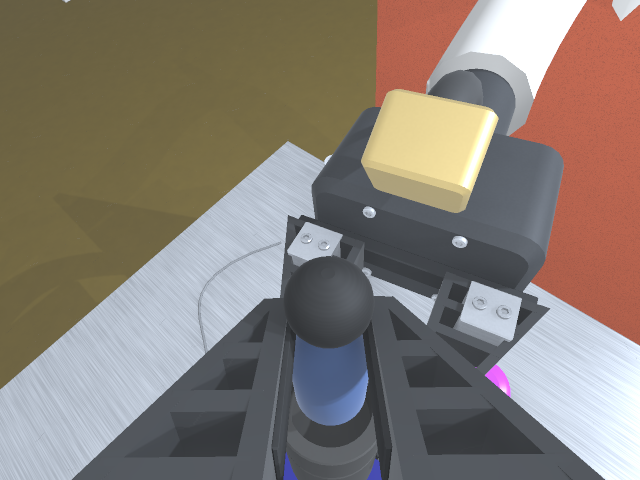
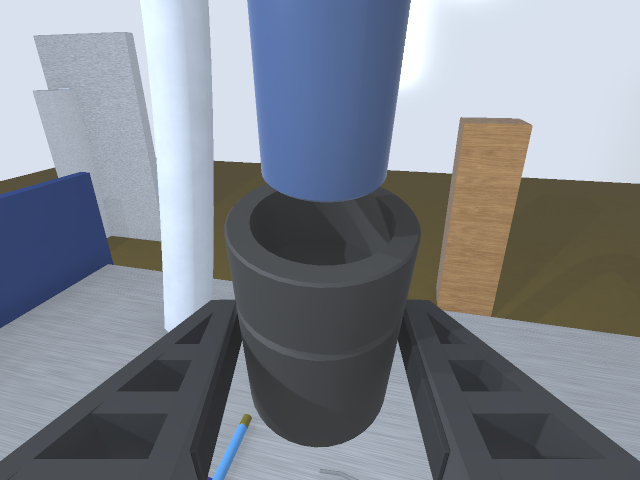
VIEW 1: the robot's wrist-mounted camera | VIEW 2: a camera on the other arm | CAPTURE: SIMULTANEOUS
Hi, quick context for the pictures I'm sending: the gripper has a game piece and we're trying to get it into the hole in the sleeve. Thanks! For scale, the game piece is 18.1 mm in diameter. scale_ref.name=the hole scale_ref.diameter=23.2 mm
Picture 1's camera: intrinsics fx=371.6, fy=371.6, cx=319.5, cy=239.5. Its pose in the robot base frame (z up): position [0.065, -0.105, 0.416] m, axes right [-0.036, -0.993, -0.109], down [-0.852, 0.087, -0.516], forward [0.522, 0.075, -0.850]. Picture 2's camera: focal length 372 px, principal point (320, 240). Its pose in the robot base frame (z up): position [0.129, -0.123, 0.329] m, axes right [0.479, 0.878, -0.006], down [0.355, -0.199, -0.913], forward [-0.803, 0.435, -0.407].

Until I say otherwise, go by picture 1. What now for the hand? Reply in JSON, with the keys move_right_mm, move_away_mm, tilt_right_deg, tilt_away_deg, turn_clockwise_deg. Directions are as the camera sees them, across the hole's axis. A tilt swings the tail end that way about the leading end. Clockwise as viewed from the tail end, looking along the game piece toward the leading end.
{"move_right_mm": 0.0, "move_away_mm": 0.0, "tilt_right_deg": 0, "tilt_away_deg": 0, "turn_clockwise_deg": 0}
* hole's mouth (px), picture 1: (330, 400)
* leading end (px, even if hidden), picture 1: (330, 388)
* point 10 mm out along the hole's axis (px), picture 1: (330, 385)
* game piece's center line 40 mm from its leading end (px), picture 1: (328, 298)
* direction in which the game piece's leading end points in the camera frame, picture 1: [0.03, 0.69, 0.73]
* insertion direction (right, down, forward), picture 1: [0.03, 0.69, 0.73]
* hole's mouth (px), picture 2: (322, 217)
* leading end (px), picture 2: (324, 172)
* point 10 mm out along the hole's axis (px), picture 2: (324, 159)
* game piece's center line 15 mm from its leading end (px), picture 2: (327, 60)
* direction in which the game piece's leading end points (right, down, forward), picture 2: [-0.02, 0.80, 0.60]
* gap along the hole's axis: 0.81 cm
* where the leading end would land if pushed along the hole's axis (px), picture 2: (322, 217)
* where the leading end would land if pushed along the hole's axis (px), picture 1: (330, 400)
